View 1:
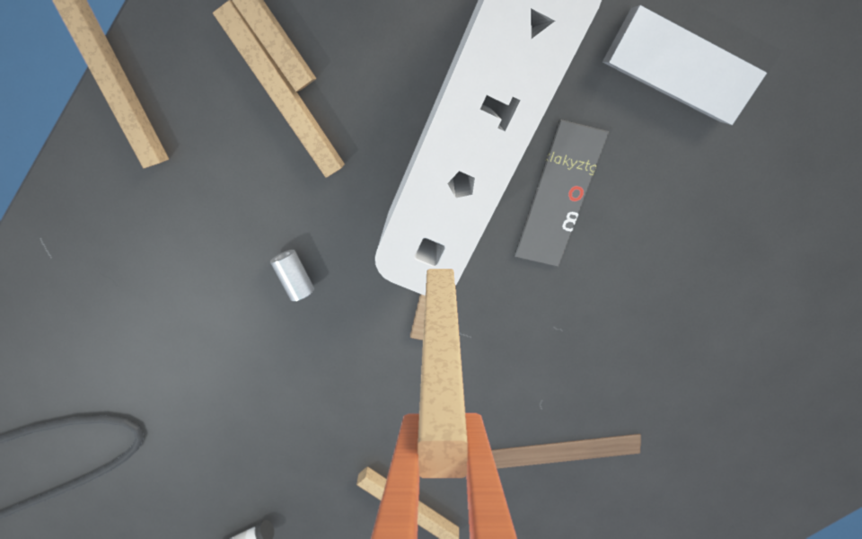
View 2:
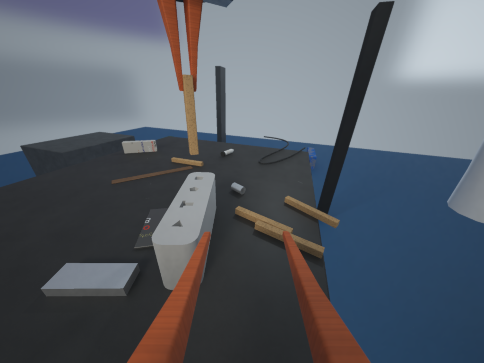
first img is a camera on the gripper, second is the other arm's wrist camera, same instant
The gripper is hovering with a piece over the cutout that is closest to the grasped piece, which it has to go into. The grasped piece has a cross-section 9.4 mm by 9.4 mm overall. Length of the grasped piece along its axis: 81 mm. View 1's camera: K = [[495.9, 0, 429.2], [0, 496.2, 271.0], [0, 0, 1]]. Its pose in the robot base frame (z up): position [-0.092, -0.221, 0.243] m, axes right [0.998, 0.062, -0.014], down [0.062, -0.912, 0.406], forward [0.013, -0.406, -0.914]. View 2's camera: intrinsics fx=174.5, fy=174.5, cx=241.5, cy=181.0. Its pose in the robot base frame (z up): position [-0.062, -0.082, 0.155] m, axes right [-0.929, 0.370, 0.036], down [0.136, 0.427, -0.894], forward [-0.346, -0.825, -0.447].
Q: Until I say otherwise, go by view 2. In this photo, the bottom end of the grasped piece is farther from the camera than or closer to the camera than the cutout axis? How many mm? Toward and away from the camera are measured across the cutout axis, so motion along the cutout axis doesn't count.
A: 4.0 mm closer
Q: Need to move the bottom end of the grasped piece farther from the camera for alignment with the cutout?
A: yes
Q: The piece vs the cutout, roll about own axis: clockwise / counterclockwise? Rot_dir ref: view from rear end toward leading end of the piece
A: counterclockwise
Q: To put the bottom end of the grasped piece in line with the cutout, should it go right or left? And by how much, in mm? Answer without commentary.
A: 3.4 mm right
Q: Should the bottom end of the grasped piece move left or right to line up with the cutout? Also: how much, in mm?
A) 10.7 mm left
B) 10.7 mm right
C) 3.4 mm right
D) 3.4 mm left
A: C
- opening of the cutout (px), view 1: [429, 252]
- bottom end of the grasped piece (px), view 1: [440, 281]
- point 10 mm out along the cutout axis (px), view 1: [429, 261]
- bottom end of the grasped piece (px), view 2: [194, 153]
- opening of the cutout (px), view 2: [199, 177]
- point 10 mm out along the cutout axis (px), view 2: [198, 170]
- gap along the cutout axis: 34.9 mm
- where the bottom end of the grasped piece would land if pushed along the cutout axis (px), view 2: [196, 179]
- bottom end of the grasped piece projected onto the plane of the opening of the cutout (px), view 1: [439, 244]
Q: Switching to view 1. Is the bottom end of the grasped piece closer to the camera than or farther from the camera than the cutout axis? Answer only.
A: closer
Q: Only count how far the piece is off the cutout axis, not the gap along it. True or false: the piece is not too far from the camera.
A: True
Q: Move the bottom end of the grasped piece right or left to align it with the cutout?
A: left
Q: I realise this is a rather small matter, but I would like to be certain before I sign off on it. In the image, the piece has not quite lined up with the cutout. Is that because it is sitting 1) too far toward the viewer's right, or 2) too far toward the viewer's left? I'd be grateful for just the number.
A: 1
